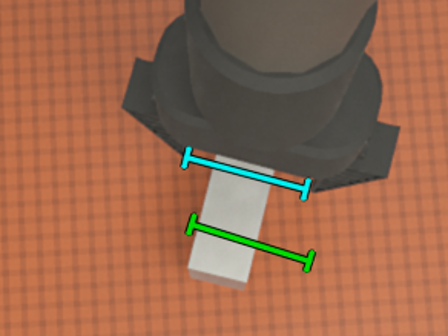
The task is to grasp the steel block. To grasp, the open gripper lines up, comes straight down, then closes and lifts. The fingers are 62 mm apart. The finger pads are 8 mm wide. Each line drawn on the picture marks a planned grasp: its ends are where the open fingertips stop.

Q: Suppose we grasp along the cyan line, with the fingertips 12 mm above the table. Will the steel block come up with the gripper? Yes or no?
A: Yes
